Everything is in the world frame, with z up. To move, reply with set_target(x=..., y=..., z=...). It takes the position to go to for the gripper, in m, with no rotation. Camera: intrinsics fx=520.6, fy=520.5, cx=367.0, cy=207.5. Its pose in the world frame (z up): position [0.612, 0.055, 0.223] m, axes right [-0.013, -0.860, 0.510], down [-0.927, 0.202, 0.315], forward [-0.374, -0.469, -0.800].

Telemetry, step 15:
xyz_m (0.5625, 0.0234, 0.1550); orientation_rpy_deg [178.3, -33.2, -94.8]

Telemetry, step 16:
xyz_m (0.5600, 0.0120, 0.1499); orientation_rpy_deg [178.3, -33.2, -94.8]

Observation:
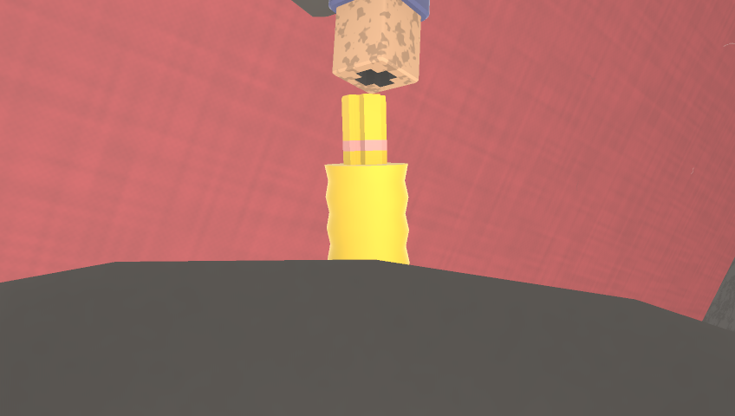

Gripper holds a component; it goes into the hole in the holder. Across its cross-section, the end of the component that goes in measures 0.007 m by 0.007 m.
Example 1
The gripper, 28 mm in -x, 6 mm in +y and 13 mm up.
set_target(x=0.5320, y=0.0180, z=0.1629)
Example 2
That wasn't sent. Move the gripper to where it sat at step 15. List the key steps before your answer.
Now at (0.5600, 0.0120, 0.1499)
Move by (0.0025, 0.0114, 0.0051)
x: 0.5600 + 0.0025 = 0.5625
y: 0.0120 + 0.0114 = 0.0234
z: 0.1499 + 0.0051 = 0.1550
Answer: set_target(x=0.5625, y=0.0234, z=0.1550)
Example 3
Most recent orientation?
[178.3, -33.2, -94.8]
